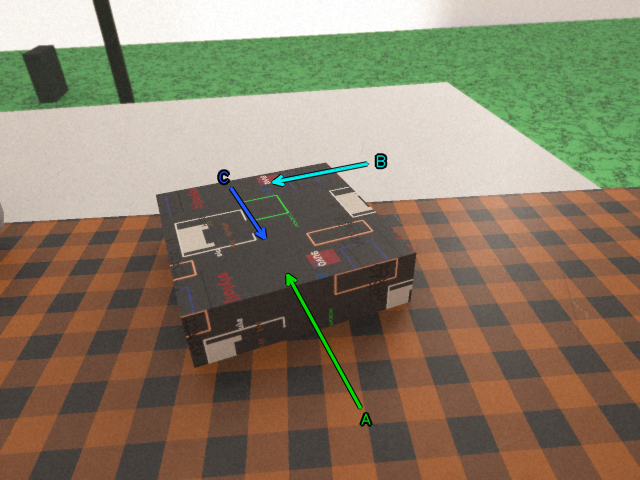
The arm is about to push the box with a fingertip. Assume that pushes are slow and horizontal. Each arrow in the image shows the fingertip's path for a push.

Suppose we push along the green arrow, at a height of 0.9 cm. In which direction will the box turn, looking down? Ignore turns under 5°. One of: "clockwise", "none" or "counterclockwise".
none
